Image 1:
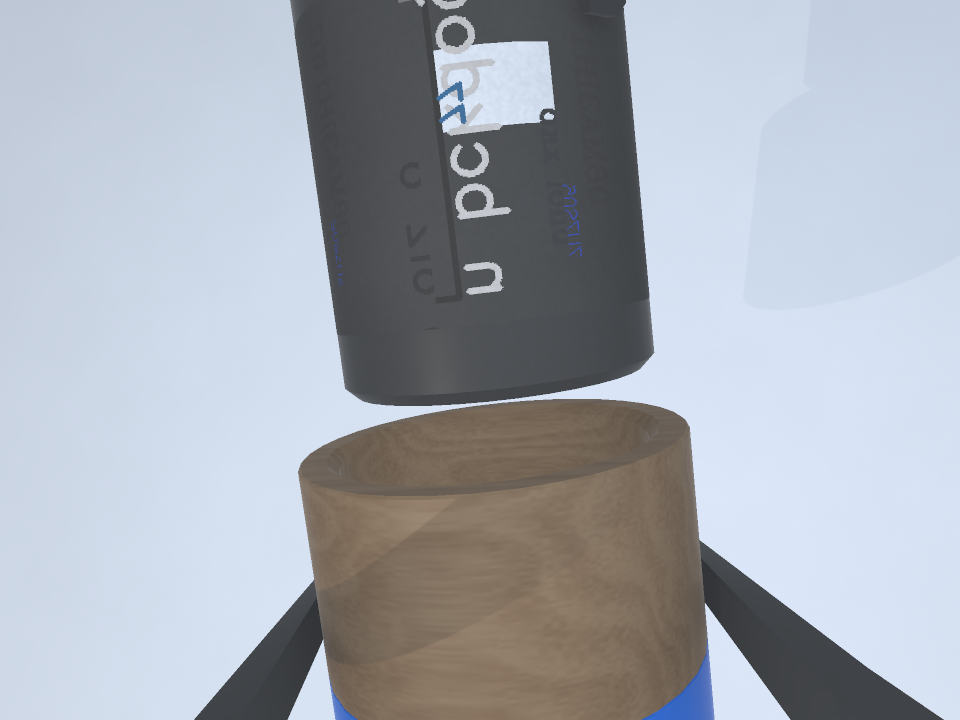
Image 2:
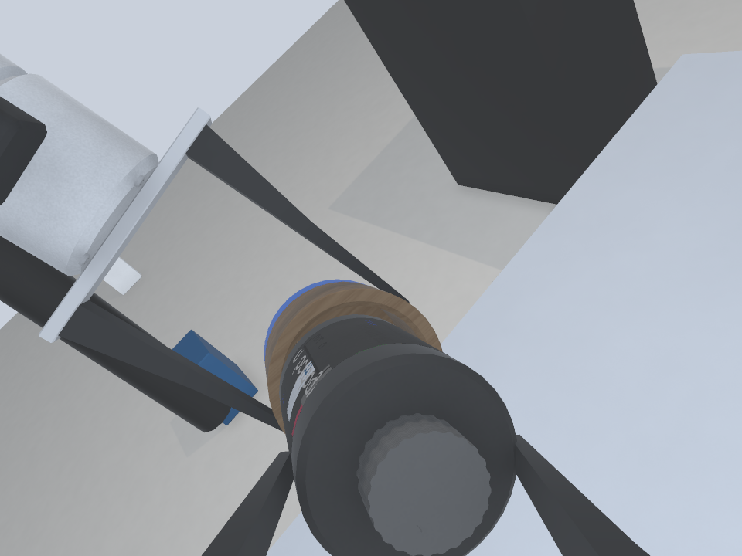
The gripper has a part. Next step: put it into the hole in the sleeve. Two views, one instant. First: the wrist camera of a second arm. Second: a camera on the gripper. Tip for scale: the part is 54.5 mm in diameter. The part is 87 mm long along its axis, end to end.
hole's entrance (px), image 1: (491, 436)
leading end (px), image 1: (498, 376)
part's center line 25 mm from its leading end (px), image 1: (482, 236)
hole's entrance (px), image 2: (359, 378)
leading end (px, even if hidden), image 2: (353, 387)
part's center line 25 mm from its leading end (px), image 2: (368, 407)
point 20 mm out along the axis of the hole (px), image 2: (371, 392)
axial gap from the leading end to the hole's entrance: 11.4 mm
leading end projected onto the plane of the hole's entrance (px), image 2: (348, 379)
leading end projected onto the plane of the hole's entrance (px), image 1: (506, 439)
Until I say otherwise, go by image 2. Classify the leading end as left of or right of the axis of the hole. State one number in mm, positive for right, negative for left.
-4.7
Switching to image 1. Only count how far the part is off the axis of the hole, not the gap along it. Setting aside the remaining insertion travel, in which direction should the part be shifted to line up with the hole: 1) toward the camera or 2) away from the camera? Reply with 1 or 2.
2
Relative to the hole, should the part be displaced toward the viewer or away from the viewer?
Away from the viewer
